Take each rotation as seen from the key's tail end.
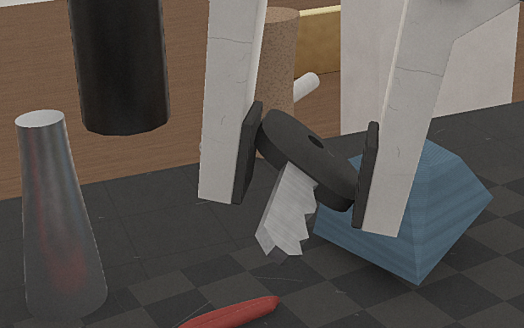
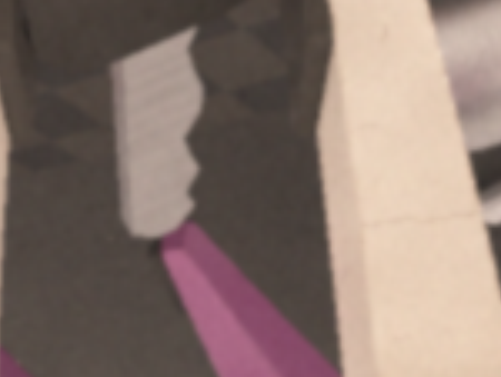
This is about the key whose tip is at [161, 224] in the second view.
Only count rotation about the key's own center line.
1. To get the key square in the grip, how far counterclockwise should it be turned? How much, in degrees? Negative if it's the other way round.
-28

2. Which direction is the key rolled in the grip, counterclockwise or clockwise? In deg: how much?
28 deg counterclockwise

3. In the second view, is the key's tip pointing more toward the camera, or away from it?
Away
